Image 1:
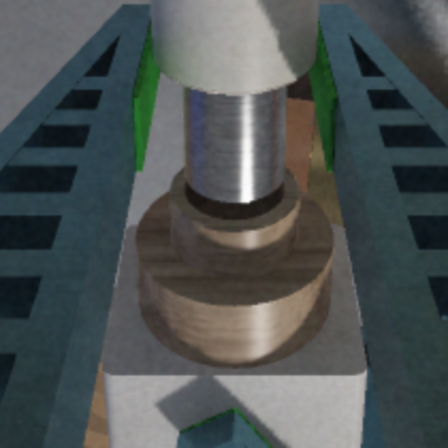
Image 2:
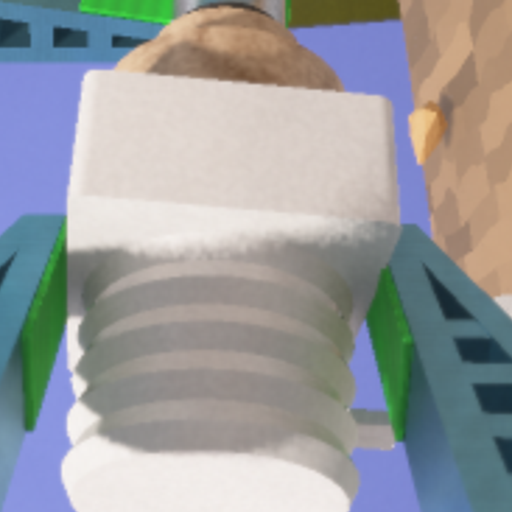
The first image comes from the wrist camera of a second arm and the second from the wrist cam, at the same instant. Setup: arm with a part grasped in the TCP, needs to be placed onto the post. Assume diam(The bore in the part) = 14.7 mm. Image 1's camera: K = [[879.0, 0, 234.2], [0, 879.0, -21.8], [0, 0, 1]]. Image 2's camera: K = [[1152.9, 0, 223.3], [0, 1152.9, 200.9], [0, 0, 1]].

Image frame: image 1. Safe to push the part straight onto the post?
Yes. It's lined up and straight, so slide it straight on.
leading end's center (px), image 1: (234, 187)
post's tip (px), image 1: (234, 170)
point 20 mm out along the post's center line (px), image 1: (234, 278)
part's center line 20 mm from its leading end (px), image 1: (234, 293)
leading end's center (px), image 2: (227, 60)
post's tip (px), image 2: (227, 42)
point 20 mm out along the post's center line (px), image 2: (223, 171)
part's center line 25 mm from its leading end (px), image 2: (220, 228)
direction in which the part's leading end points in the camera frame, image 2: [0.03, -0.82, 0.58]
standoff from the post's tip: 2.9 mm
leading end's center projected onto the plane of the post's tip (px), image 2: (227, 42)
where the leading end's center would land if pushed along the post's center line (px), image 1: (234, 170)
